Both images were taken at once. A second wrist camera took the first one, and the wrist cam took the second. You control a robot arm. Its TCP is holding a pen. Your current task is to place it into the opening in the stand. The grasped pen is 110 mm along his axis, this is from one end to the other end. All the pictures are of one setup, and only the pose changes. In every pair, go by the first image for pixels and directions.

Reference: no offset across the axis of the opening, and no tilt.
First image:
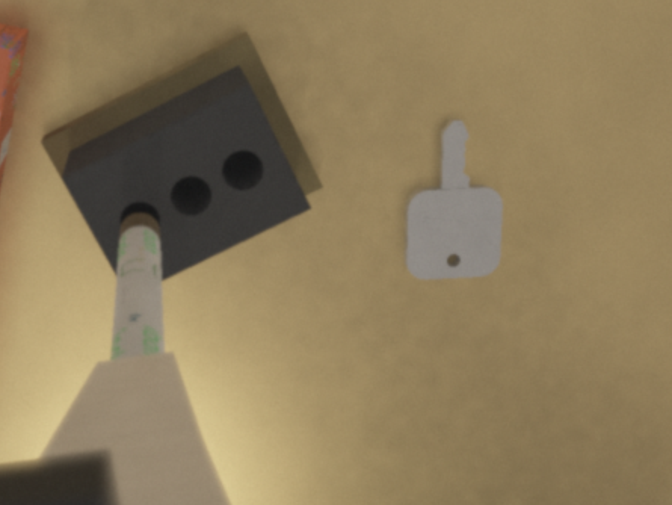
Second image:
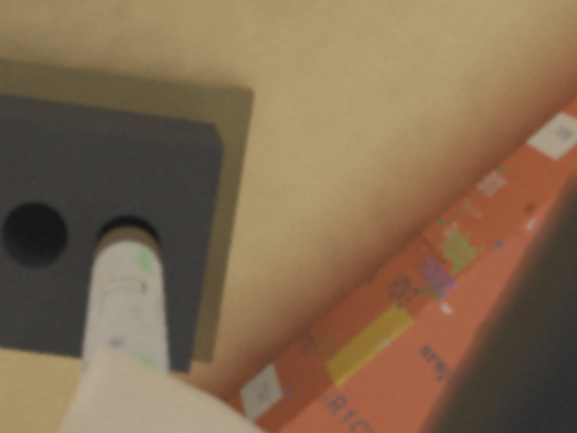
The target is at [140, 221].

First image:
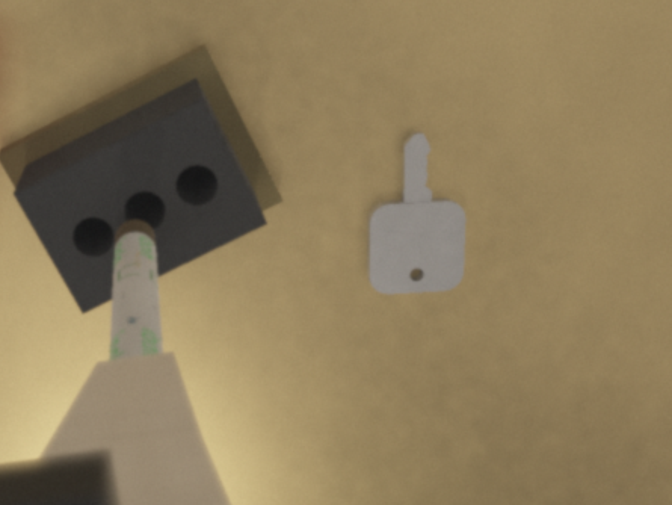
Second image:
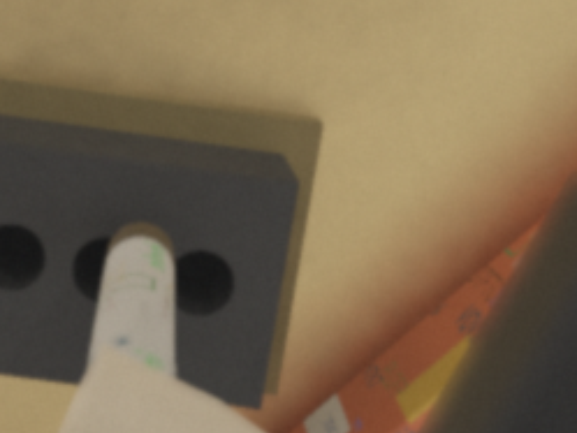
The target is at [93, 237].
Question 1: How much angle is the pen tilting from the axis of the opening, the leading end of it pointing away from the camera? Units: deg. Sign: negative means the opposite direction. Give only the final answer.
1

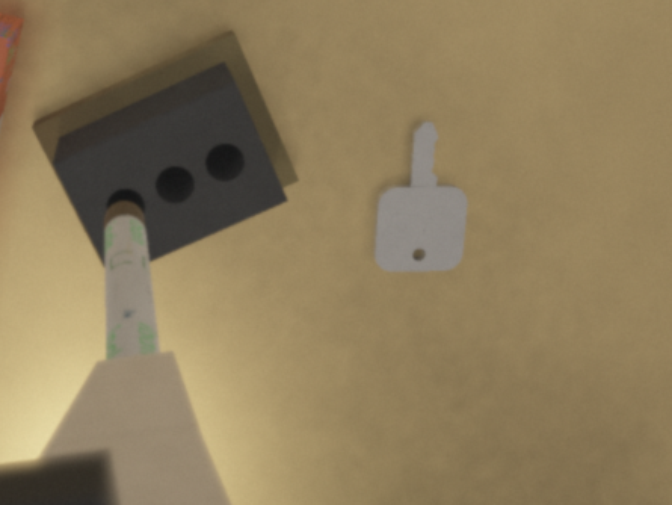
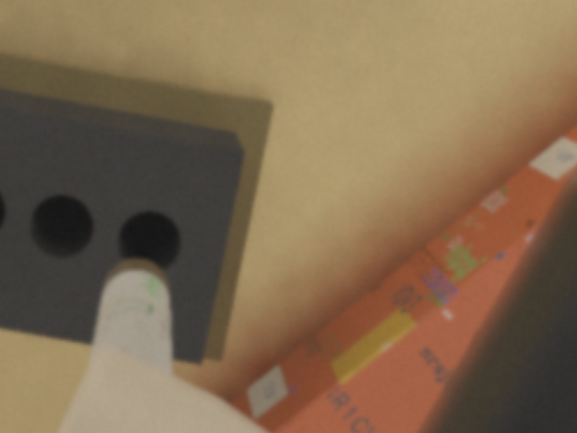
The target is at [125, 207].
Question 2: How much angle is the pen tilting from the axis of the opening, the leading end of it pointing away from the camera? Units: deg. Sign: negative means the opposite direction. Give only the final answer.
-1

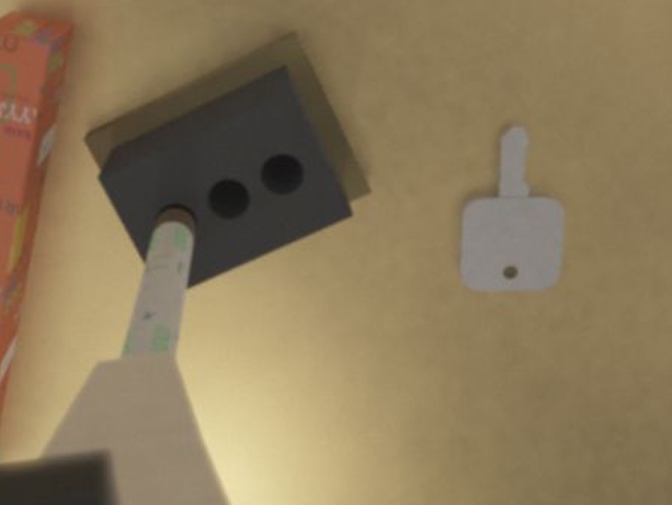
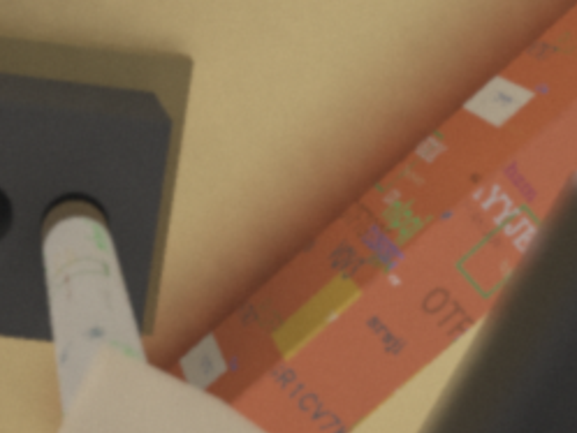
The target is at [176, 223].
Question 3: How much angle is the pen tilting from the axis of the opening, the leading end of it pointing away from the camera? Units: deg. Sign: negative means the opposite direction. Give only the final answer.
0

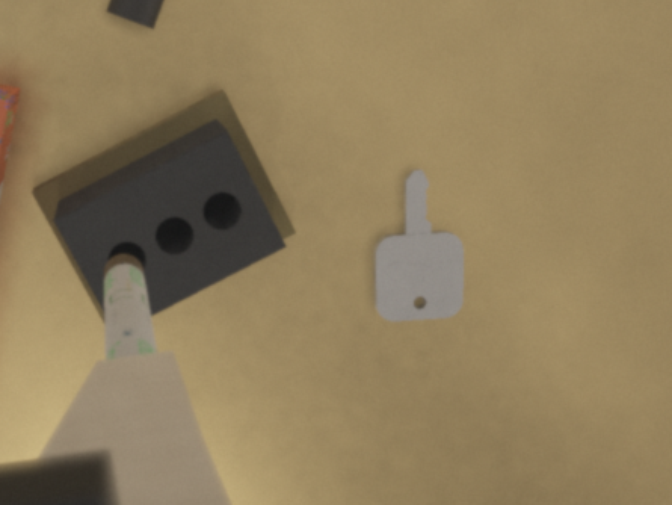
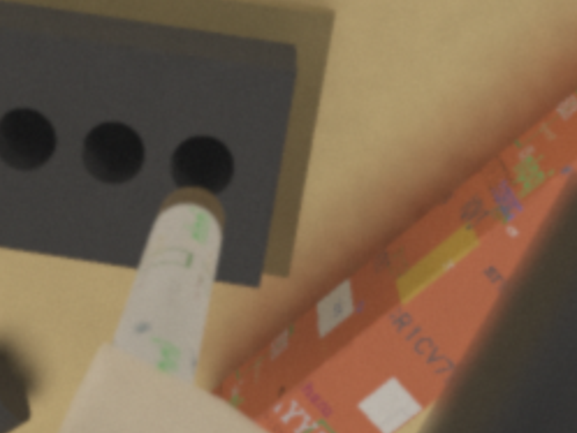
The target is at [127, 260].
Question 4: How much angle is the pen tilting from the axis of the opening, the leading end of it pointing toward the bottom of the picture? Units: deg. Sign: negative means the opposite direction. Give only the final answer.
1
